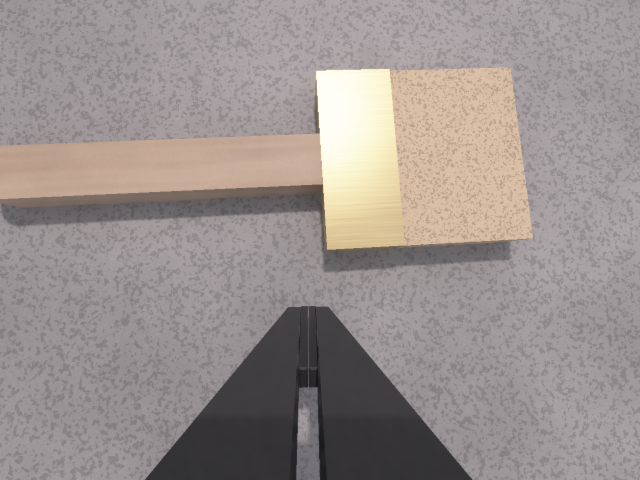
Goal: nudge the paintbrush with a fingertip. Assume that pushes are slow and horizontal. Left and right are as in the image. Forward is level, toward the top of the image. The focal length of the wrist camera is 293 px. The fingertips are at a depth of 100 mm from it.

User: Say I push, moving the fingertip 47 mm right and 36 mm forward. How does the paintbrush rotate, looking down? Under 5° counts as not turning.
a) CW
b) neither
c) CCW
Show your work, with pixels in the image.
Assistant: The push goes from (308, 313) to (438, 209).
In the image, it goes mostly right.
The center of mass is at (328, 164).
The push's line passes below the center of mass.
Pushing right, below the center of mass, turns it counterclockwise.
Answer: c
